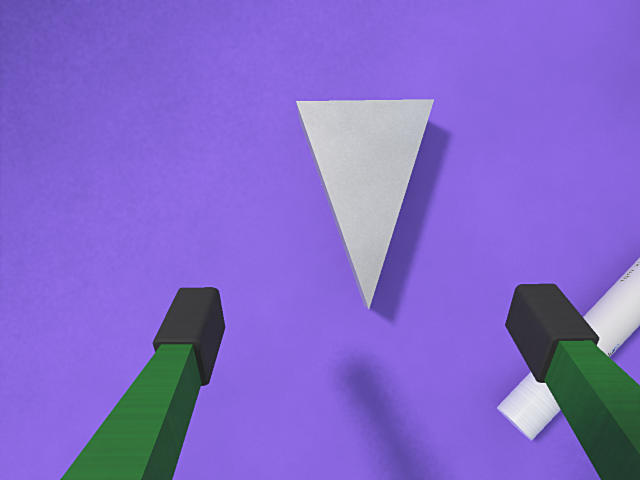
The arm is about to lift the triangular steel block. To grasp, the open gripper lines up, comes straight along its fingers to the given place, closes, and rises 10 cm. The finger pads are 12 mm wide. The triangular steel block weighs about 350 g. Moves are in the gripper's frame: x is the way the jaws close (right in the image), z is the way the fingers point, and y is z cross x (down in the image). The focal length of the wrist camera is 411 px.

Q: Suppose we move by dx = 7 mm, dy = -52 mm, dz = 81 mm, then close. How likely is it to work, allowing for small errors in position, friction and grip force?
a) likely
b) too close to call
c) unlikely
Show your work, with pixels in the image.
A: Open fingertips: [267, 59] and [472, 56]
Their height above the table: 32 mm
Way in: clear.
Between the pads: nothing. They close 17 mm to the side of it.
Answer: c

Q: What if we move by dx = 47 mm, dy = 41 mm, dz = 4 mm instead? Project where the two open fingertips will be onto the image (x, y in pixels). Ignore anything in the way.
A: [385, 397] and [620, 396]

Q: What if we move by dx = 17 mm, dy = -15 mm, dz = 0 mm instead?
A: [282, 261] and [590, 257]

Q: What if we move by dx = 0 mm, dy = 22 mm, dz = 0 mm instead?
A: [232, 366] and [493, 364]

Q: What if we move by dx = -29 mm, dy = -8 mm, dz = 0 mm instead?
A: [105, 286] and [401, 283]

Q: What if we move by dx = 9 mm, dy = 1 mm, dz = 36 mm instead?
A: [269, 243] and [492, 240]

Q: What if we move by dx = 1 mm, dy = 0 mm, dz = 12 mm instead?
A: [236, 281] and [497, 278]

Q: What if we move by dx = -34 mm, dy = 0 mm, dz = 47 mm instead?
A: [156, 225] and [363, 223]

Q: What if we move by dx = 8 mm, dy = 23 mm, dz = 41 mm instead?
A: [272, 286] and [473, 284]
